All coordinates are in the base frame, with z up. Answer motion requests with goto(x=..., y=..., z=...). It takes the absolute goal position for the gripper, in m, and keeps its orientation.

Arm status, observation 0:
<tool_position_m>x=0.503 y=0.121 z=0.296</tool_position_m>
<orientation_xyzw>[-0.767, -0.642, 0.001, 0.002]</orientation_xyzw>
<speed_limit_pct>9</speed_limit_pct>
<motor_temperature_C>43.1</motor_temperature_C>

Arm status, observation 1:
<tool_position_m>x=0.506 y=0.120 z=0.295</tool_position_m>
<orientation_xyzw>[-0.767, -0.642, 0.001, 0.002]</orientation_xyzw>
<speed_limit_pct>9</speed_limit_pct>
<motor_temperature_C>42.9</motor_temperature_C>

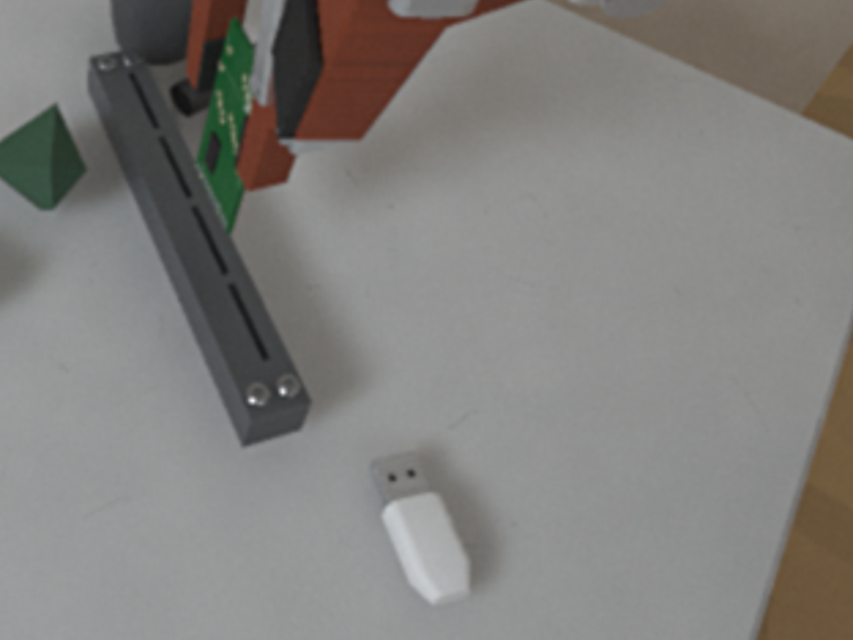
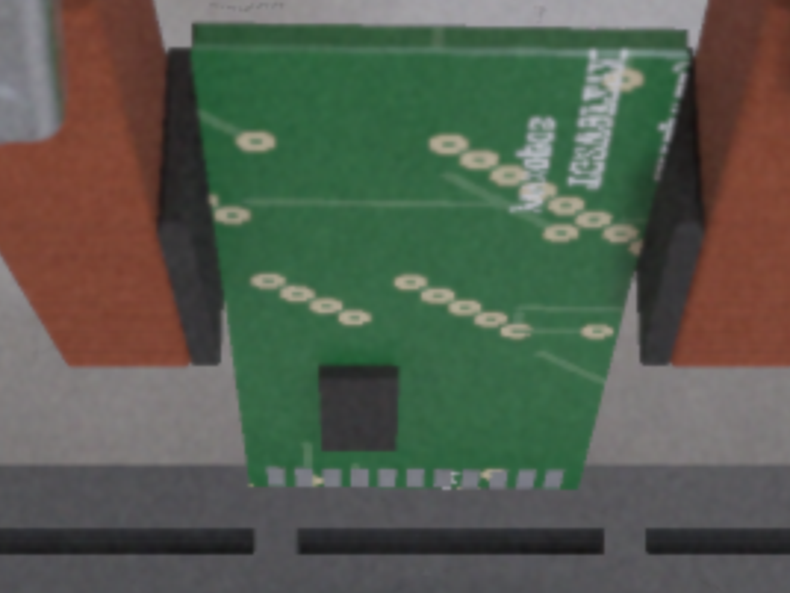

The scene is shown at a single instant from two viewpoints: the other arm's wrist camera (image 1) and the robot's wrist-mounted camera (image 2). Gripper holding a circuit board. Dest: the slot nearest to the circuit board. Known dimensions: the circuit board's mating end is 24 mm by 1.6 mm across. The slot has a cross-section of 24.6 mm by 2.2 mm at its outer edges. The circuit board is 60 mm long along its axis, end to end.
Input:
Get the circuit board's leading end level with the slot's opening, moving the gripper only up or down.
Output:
goto(x=0.506, y=0.120, z=0.280)
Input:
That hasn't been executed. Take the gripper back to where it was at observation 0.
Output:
goto(x=0.503, y=0.121, z=0.296)
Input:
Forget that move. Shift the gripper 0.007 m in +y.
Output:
goto(x=0.506, y=0.127, z=0.295)
